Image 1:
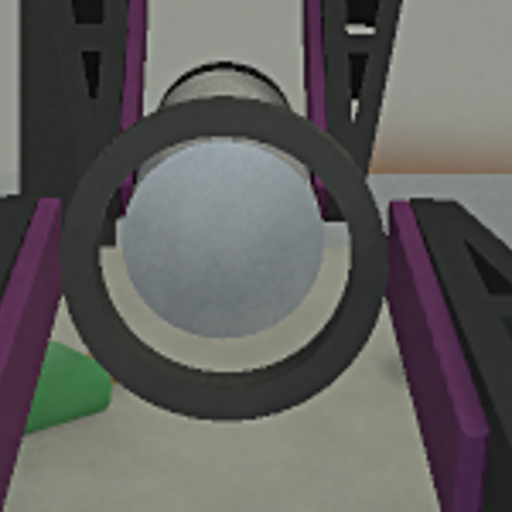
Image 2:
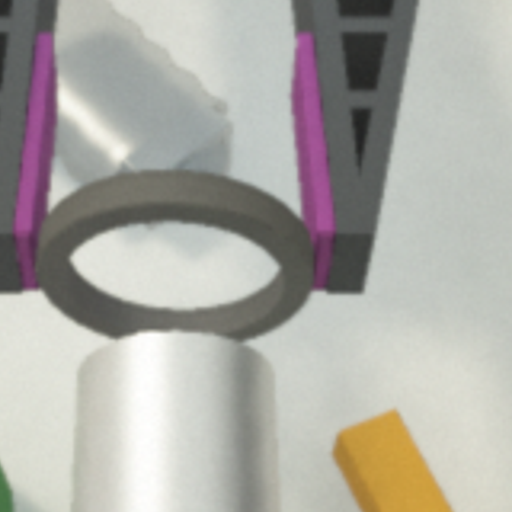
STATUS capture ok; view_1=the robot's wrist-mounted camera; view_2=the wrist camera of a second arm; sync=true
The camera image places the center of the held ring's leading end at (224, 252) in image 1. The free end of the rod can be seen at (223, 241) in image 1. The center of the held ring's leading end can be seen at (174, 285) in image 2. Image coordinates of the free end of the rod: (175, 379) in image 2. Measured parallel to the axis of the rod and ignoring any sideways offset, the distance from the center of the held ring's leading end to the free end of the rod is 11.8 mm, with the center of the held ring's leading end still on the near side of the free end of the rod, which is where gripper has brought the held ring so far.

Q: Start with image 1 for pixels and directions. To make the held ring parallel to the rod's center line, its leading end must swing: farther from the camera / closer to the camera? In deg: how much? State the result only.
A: 0°
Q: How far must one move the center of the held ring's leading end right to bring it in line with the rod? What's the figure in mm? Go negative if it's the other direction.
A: 0
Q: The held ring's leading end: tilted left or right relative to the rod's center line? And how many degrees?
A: Right, 2°
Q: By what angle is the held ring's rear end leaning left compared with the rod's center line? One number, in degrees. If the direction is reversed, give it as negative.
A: 2
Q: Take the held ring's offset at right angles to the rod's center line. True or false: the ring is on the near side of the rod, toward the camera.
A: True
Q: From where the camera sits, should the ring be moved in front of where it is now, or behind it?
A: behind
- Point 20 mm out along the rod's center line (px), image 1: (222, 295)
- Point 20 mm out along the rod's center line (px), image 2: (175, 239)
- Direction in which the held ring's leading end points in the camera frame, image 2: [-0.04, 0.91, -0.41]
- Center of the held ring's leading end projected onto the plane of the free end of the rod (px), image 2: (174, 371)
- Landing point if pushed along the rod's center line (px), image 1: (224, 223)
